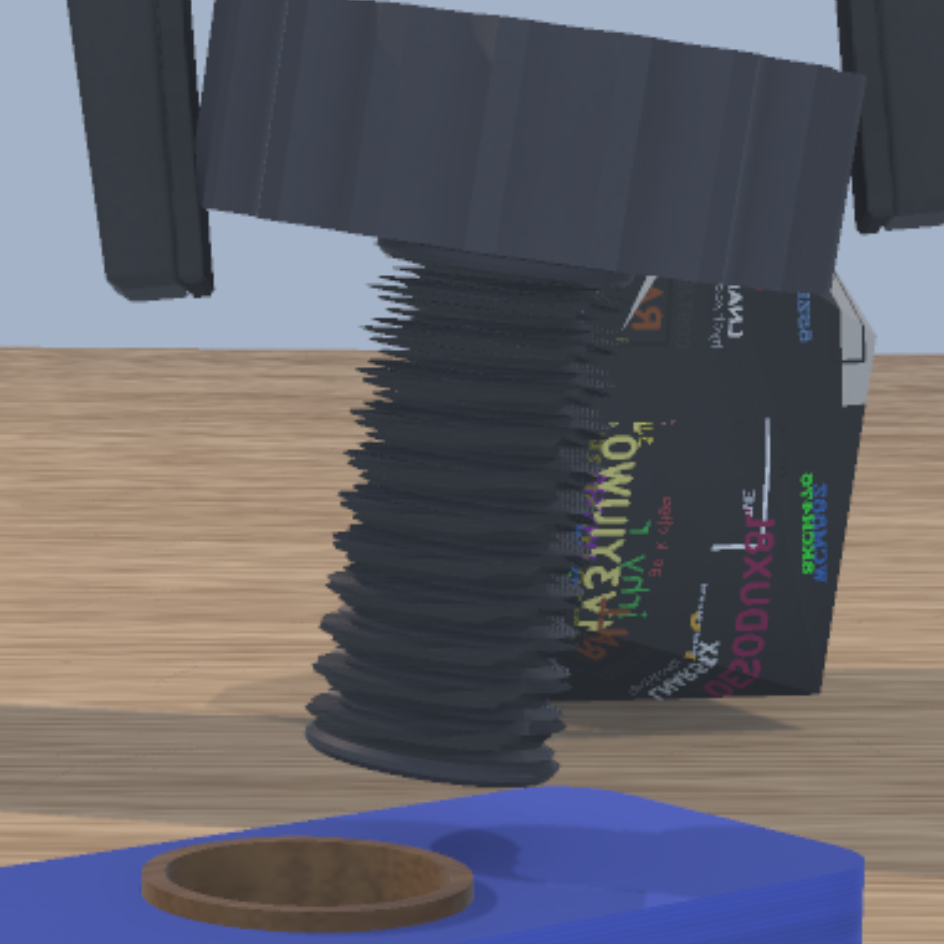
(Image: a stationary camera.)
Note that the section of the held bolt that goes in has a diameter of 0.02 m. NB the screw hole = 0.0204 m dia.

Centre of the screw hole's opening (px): (307, 872)
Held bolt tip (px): (428, 760)
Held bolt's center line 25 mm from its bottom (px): (478, 434)
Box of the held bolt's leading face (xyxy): [310, 733, 546, 787]
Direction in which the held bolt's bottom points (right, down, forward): [-0.14, 0.98, 0.15]
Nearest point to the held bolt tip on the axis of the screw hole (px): (308, 805)
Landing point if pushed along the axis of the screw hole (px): (427, 822)
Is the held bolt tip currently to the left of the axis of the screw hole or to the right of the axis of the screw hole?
Right
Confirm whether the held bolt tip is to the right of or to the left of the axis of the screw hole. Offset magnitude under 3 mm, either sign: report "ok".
Right
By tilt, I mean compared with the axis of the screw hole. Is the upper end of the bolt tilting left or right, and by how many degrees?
Right, 7 degrees
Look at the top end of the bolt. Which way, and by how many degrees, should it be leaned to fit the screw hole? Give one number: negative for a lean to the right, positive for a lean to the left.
+7°
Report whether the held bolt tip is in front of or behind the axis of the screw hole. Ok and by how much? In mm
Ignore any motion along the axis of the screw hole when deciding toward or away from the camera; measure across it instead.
17.5 mm behind
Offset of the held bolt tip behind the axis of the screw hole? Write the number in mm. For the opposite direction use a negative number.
17.5
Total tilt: 7 degrees
